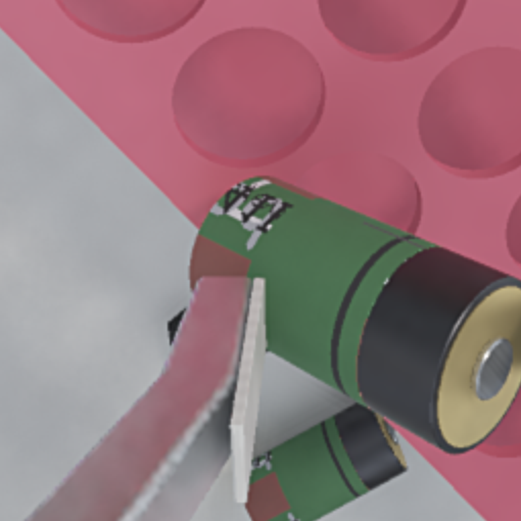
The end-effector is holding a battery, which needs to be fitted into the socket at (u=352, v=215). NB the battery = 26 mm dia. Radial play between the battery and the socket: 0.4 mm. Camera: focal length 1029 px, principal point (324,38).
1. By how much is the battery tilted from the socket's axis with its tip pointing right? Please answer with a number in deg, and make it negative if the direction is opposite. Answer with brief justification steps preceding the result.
Tip at (245,247)
50 mm back along its center line: (488,366)
If it were straight, that would be at (293,460)
The difference has a component of 216.8 px right
At about 7.44 px/mm, that's 216.8 / 7.44 = 29.1 mm
Its rear end leans asin(29.1 / 50) = 36° that way, so its tip points left
Answer: -36

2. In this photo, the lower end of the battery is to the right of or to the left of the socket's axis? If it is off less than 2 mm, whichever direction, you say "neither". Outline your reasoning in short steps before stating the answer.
Tip at (245,247), socket at (352,215)
Gap along the axis ≈ 9.2 mm
Pushed straight in, it lands at (239,219)
Its miss has a component of 108.7 px left
Scale that way ≈ 5.49 px/mm
Offset = 108.7 / 5.49 = 19.8 mm
Answer: left

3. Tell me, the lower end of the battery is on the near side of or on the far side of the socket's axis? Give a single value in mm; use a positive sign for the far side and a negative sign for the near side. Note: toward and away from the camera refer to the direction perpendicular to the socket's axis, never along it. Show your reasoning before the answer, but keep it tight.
Tip at (245,247), socket at (352,215)
Gap along the axis ≈ 9.2 mm
Pushed straight in, it lands at (239,219)
Its miss has a component of 32.2 px to the near side
Scale that way ≈ 4.67 px/mm
Offset = 32.2 / 4.67 = 6.9 mm
Answer: -6.9
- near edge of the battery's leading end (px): (229,187)
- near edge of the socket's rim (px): (334,155)
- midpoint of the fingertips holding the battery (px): (394,312)
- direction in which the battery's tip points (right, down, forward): [-0.73, -0.20, 0.65]
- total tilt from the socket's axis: 36 degrees
